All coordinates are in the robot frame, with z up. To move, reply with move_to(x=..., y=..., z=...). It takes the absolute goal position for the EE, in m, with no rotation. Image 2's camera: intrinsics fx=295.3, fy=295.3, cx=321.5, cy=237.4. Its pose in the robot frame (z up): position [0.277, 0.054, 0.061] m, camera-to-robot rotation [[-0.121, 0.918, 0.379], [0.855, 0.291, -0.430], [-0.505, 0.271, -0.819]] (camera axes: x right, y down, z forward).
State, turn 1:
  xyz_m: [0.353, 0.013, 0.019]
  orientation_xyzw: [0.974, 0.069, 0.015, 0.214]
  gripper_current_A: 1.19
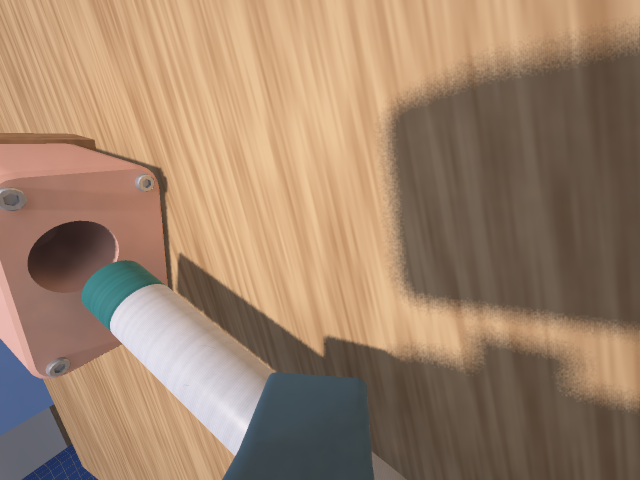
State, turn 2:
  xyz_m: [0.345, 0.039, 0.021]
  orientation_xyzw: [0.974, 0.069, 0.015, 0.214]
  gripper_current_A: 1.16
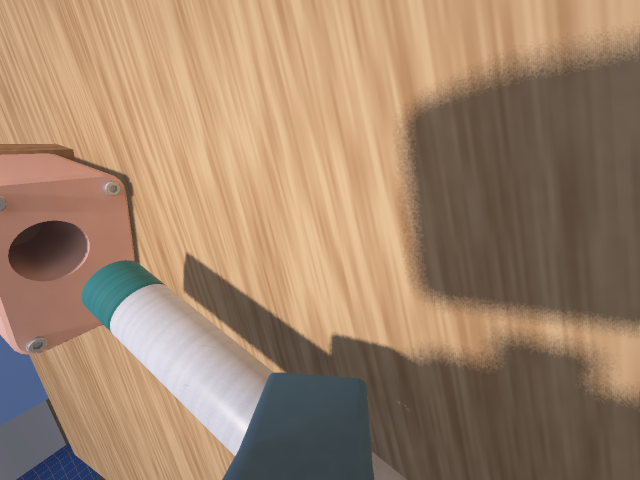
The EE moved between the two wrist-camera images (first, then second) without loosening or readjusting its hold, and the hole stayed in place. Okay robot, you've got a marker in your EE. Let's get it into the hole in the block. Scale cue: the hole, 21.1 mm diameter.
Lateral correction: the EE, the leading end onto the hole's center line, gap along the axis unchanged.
move_to(x=0.343, y=0.039, z=0.024)
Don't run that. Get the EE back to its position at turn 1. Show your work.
Now at [0.345, 0.039, 0.021]
Move by [0.008, -0.026, -0.002]
x: 0.345 + 0.008 = 0.353
y: 0.039 - 0.026 = 0.013
z: 0.021 - 0.002 = 0.019
Answer: move_to(x=0.353, y=0.013, z=0.019)
